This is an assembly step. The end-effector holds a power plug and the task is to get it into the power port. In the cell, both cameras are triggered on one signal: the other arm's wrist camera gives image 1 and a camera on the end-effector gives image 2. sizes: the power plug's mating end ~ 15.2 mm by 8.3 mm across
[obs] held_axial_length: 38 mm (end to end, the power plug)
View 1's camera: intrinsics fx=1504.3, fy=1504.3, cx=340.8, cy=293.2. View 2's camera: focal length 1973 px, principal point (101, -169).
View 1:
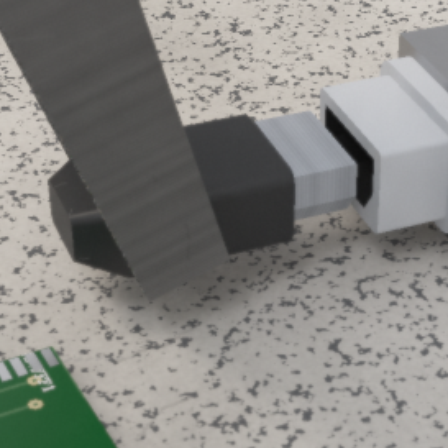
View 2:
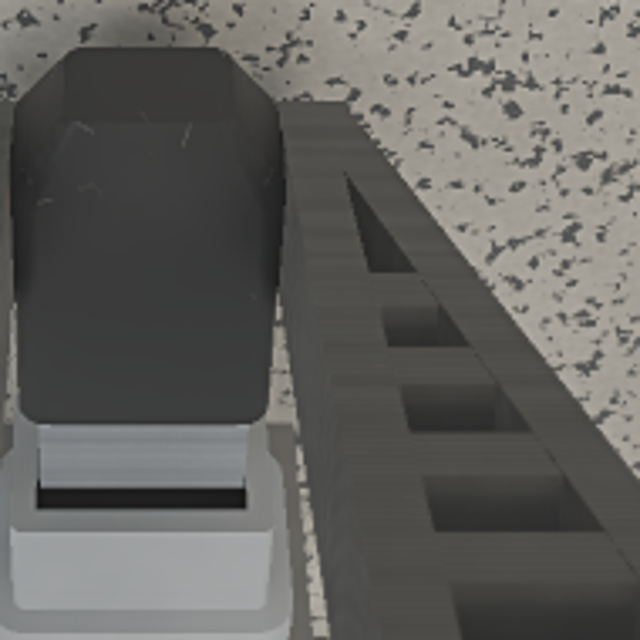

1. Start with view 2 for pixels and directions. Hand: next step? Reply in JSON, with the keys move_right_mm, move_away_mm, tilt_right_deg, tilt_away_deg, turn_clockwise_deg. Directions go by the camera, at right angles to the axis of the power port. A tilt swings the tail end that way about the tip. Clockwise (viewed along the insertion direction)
{"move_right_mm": 0.0, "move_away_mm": 0.0, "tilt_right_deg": 0, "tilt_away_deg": 0, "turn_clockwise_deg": 0}
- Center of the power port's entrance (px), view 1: (348, 159)
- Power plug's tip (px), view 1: (333, 162)
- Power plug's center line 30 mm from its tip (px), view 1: (120, 207)
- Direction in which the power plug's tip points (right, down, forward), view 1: [0.91, -0.22, 0.34]
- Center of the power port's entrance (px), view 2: (140, 458)
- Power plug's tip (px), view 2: (141, 441)
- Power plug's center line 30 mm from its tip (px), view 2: (146, 167)
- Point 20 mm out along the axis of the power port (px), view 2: (144, 287)
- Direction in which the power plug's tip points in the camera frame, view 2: [0.00, 0.80, 0.60]
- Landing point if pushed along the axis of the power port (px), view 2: (140, 459)
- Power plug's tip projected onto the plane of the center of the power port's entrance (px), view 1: (348, 159)
